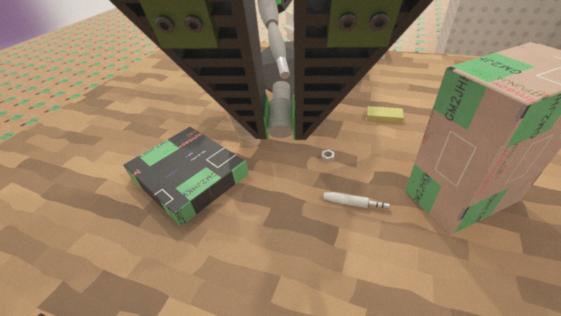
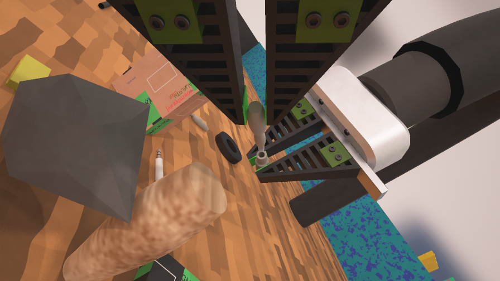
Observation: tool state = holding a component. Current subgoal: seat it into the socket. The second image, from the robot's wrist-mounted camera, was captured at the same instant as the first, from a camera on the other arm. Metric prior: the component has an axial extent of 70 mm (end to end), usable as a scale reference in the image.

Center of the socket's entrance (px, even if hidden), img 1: [281, 86]
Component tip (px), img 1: [285, 75]
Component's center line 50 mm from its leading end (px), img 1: [268, 12]
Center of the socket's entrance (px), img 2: [261, 154]
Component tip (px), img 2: [261, 148]
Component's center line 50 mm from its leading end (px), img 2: [257, 123]
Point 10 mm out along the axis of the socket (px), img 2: [261, 148]
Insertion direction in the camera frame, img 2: [0.06, 0.54, 0.84]
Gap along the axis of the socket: 5.8 mm
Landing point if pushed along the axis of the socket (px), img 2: [261, 152]
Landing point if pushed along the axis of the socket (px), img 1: [284, 85]
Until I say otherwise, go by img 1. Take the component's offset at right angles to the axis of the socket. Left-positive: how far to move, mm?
1.6 mm
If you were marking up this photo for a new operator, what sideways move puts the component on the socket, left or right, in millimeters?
Left, 1.6 mm
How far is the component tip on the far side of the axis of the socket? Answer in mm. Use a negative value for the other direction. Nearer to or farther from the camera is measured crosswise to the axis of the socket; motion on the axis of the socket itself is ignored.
-1.0
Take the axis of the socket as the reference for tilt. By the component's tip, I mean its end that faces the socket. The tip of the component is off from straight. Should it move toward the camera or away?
away
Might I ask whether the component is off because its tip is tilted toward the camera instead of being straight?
Yes
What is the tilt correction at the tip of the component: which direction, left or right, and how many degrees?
Left, 11.2°
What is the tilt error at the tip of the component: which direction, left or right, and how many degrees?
Right, 11.2°
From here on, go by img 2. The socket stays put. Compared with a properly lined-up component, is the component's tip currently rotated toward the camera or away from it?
The tip is rotated 13.4° away from the camera.
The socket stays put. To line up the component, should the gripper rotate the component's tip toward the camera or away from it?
Rotate the tip 13.4° toward the camera.
